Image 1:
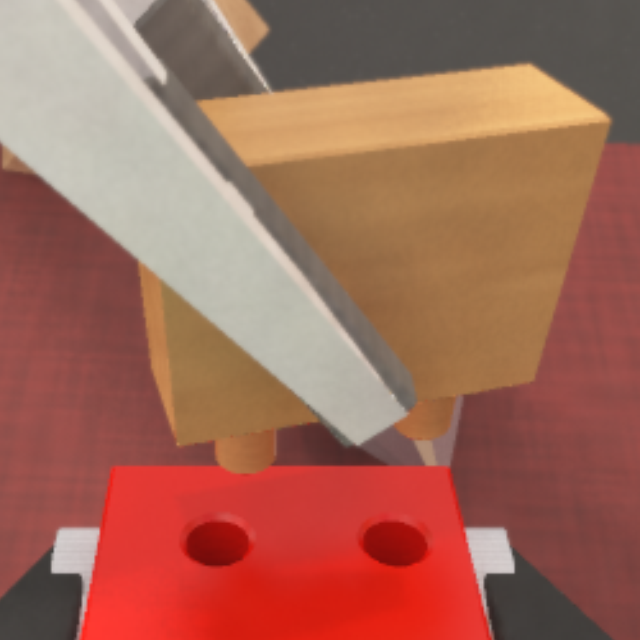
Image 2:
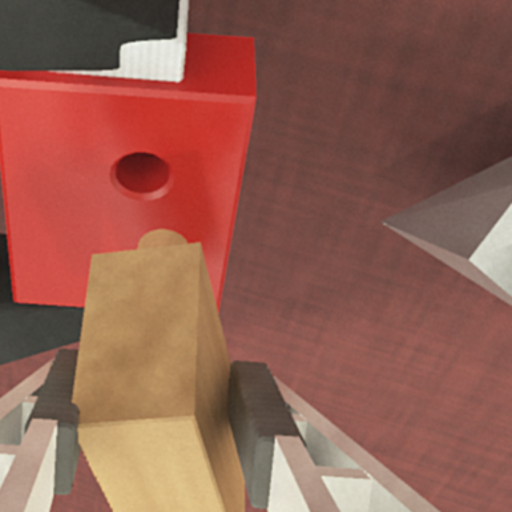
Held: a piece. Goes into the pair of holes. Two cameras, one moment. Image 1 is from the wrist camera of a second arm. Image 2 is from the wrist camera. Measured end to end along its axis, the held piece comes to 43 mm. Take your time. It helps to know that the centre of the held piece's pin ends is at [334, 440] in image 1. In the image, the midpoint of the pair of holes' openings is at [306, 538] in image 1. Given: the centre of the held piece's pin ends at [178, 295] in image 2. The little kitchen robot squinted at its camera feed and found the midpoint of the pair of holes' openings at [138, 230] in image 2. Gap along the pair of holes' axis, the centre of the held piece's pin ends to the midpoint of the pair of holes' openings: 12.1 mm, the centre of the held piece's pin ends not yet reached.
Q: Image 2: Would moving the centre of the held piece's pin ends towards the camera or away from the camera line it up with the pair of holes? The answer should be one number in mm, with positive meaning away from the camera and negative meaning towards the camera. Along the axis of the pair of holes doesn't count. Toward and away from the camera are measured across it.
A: -4.0

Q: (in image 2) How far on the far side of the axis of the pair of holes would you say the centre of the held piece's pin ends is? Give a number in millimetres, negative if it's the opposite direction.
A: 4.0

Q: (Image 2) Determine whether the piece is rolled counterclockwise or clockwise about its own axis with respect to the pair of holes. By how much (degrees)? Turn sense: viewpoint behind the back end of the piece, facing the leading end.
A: 16° counterclockwise

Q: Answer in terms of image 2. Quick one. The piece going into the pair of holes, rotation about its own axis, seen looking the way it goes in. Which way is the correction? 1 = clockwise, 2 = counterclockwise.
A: 1

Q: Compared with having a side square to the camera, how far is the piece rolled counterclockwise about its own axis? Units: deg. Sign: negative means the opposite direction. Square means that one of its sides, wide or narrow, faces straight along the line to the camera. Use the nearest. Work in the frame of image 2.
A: 13

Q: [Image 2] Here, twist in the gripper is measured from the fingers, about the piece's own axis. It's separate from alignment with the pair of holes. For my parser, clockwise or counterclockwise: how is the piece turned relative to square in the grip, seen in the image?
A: counterclockwise

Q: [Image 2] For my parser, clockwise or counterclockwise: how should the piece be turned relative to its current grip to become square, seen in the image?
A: clockwise

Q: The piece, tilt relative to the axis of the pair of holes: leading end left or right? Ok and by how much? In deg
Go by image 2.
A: 1° right

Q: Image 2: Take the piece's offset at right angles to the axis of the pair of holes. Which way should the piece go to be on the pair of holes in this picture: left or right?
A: left
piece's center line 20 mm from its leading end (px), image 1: [345, 315]
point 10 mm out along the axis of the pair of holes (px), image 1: [309, 488]
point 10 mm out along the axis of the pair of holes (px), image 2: [135, 270]
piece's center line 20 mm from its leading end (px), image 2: [173, 385]
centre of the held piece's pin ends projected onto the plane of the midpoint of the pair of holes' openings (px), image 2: [180, 247]
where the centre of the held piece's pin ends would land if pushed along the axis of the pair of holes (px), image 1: [329, 502]

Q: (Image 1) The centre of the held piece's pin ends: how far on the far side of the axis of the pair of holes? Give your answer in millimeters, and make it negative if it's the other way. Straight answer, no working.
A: 8.4

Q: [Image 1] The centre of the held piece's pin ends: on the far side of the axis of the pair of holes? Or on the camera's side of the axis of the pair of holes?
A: far side
